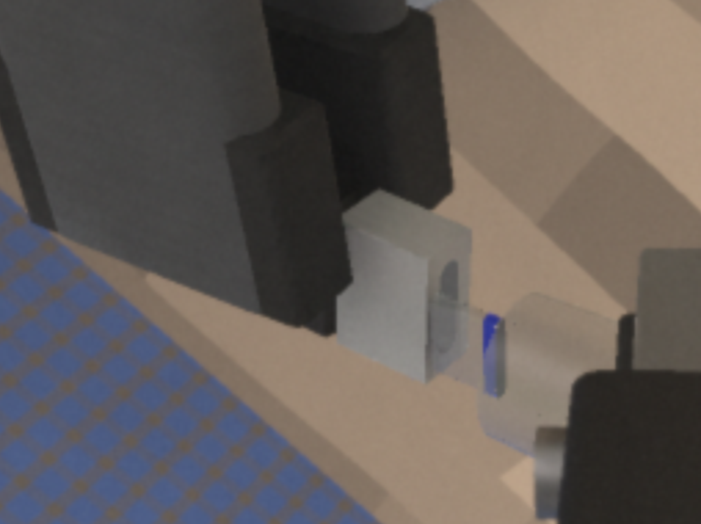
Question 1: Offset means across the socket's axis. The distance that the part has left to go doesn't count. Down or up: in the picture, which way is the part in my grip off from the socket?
down
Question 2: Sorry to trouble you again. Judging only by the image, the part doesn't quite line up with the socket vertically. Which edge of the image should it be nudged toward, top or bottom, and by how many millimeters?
Top, 2 mm
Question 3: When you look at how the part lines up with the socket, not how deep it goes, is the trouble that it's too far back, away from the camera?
No
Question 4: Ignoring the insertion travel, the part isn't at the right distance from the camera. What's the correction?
Move it farther from the camera.
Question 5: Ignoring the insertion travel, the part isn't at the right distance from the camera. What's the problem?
It's too close to the camera.
